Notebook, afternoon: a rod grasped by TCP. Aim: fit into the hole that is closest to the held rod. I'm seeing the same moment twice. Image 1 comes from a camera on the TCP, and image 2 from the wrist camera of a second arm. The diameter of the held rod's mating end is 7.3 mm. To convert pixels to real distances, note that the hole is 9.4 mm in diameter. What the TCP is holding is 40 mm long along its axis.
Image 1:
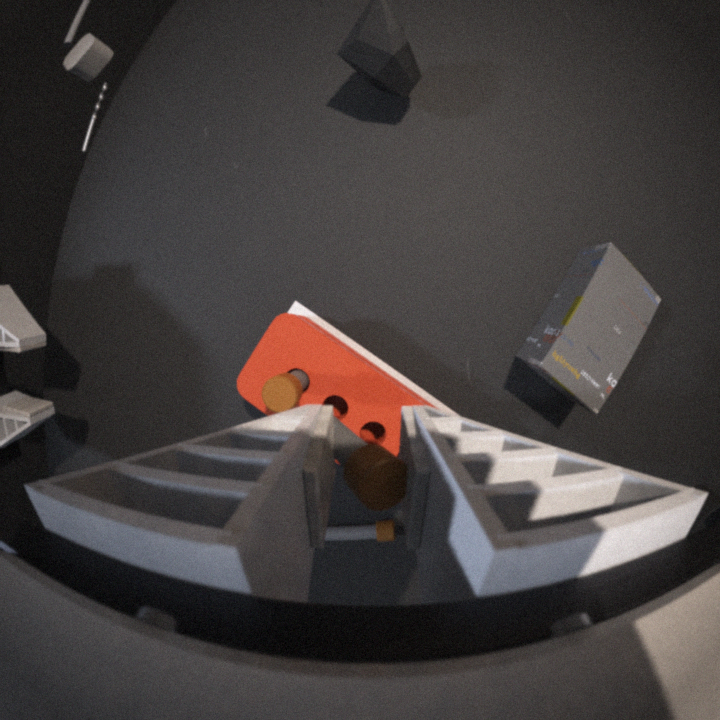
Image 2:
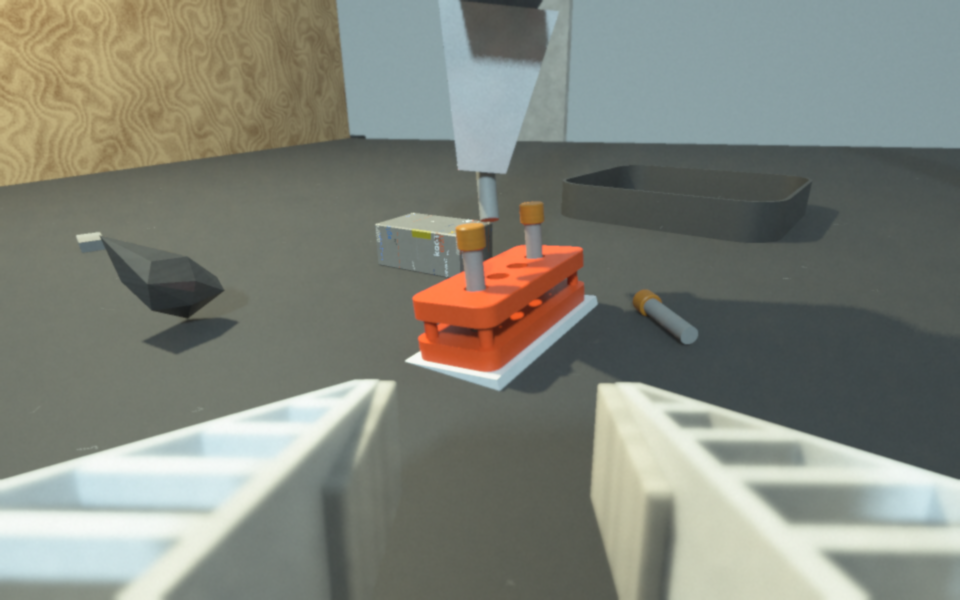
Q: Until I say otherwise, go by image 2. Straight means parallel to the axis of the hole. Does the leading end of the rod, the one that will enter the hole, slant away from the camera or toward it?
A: toward
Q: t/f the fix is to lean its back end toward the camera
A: true
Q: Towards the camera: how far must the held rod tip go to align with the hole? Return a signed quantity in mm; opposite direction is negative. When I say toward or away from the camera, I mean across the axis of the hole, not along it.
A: -1.3
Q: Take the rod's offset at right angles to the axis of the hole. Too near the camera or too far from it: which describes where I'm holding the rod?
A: Too near the camera.
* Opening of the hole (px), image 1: (334,408)
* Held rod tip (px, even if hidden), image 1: (322,423)
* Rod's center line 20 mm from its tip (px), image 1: (347,448)
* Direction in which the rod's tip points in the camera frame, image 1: [-0.38, -0.11, 0.92]
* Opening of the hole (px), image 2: (497,276)
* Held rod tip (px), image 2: (489,219)
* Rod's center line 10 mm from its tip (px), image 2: (487,194)
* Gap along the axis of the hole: 22.7 mm
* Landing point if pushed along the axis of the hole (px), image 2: (494,277)
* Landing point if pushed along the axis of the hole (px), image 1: (331,404)
